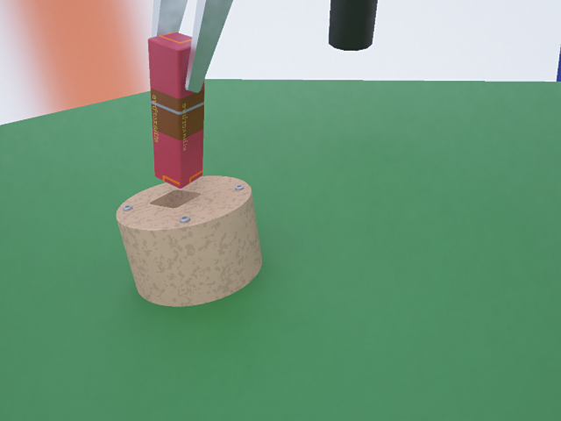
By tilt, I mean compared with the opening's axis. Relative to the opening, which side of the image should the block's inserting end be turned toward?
Right

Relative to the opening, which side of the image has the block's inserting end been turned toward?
Left

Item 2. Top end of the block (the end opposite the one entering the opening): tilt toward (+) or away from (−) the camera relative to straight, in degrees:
16°

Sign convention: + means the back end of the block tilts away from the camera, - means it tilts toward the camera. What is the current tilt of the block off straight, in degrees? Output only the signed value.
-16

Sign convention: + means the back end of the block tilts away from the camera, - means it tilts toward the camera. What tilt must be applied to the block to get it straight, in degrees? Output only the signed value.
+16

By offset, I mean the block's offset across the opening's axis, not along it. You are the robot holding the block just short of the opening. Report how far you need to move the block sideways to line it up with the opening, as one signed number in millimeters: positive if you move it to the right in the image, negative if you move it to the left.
-5.5 mm

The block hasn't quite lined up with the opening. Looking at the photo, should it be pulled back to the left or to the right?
It should be pulled back to the left.

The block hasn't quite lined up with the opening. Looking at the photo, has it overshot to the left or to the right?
It has overshot to the right.
